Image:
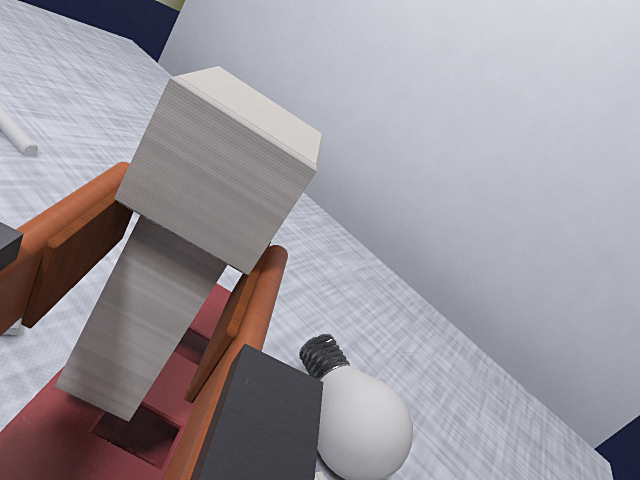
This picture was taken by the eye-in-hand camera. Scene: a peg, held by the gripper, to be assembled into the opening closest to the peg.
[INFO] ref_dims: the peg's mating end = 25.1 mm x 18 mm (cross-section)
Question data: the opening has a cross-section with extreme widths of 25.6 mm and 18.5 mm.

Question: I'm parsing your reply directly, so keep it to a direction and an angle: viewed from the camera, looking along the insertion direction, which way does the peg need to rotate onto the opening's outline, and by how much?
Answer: clockwise 4°

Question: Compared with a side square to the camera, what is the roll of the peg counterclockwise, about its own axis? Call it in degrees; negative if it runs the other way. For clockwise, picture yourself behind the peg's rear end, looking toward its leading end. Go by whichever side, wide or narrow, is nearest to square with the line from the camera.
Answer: -4

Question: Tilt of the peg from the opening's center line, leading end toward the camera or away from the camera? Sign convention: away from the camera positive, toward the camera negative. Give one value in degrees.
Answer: 0

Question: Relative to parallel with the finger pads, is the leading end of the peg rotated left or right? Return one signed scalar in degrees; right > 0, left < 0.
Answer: -2

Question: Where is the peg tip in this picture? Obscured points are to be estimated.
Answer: x=104, y=386

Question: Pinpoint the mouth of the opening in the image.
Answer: x=139, y=427

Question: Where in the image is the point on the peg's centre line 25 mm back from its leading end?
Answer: x=133, y=335

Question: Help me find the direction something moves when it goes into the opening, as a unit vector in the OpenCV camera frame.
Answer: [-0.54, 0.75, 0.38]

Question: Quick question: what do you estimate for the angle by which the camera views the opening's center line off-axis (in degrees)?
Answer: 38

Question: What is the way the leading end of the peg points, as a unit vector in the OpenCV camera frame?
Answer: [-0.54, 0.75, 0.38]
